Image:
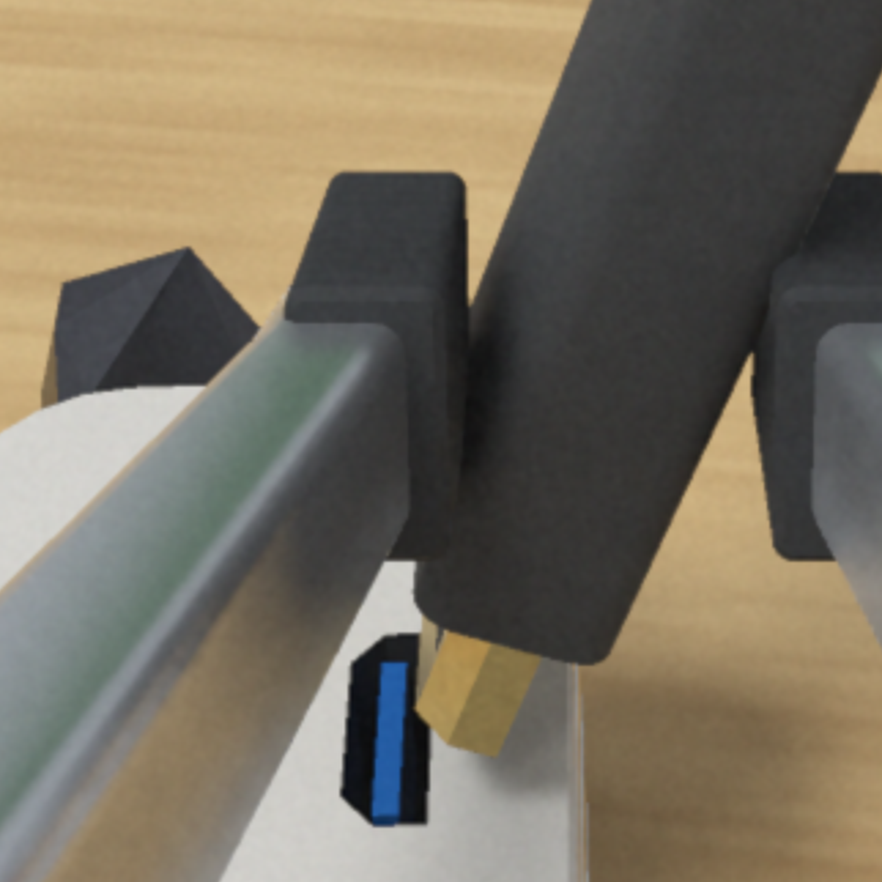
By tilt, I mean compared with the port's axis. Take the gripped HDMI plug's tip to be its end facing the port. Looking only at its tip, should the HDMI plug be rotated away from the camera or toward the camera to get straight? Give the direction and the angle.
Away from the camera, 2°
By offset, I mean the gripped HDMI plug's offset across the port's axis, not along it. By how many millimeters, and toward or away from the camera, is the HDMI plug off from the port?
1.1 mm away from the camera.
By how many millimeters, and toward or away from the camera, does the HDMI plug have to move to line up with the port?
1.1 mm toward the camera.
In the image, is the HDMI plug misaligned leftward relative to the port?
No
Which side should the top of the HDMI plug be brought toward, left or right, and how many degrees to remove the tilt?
Left, 22°
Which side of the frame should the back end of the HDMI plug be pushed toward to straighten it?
Left
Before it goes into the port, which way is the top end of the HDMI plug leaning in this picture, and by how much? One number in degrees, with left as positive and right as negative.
-22°
